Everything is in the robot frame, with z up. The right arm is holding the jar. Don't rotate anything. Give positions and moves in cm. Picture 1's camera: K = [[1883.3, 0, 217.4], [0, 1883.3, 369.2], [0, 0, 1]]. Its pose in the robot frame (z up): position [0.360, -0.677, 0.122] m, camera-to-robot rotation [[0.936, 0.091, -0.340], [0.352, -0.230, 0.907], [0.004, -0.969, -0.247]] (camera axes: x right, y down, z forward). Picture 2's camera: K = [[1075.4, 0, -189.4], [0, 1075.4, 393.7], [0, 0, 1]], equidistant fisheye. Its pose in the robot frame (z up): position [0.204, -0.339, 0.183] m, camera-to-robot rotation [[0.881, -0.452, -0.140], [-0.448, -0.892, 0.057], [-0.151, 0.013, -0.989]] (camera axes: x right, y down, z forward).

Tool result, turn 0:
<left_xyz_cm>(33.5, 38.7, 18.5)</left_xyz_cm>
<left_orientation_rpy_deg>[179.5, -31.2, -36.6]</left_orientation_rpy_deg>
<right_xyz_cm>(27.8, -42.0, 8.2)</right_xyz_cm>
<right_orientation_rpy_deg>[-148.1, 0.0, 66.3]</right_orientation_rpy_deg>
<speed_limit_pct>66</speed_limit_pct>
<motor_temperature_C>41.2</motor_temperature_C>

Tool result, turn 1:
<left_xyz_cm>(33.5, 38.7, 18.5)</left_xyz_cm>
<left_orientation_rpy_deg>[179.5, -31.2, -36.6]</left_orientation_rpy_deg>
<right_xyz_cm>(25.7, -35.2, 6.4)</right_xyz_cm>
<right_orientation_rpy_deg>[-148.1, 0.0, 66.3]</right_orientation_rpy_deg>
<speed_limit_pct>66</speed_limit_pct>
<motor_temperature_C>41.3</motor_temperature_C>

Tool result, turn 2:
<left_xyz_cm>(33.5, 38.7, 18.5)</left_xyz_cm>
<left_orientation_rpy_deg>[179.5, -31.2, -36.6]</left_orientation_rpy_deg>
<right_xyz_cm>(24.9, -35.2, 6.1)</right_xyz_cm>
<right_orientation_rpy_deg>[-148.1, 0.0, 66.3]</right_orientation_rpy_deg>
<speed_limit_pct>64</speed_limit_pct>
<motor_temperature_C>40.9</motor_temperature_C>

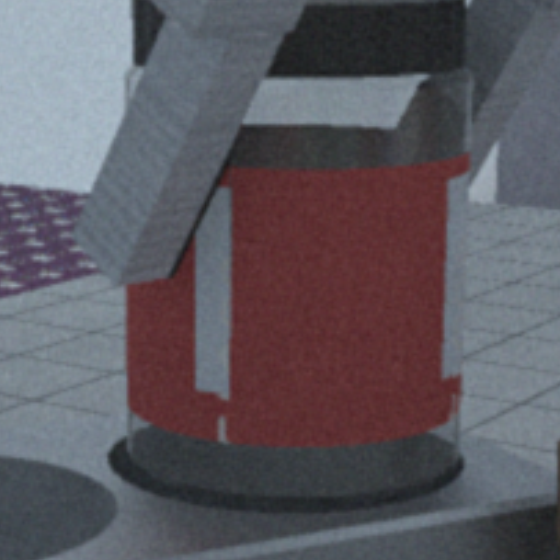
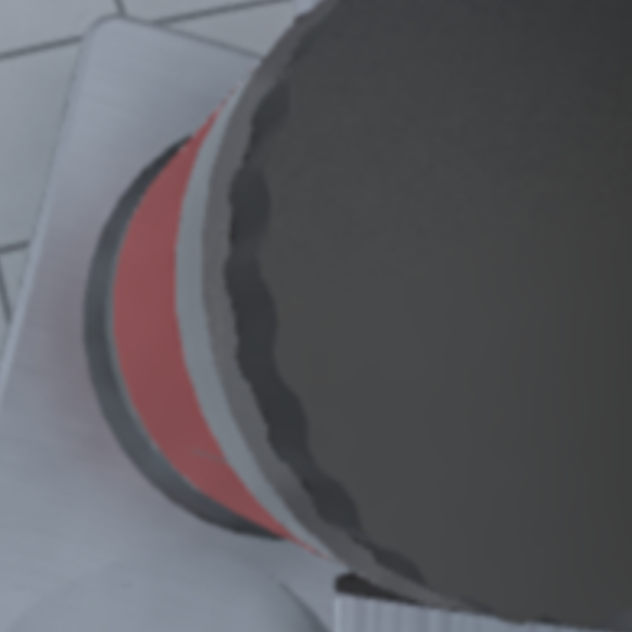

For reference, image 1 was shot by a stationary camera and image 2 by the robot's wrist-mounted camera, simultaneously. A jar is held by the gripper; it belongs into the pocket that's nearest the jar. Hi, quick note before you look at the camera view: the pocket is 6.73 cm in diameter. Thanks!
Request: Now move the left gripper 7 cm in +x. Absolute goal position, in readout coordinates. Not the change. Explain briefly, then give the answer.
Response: Now at (33.5, 38.7, 18.5)
Move by (7.0, 0.0, 0.0)
x: 33.5 + 7.0 = 40.5
y: 38.7 + 0.0 = 38.7
z: 18.5 + 0.0 = 18.5
=> (40.5, 38.7, 18.5)
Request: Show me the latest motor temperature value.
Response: 40.9 C
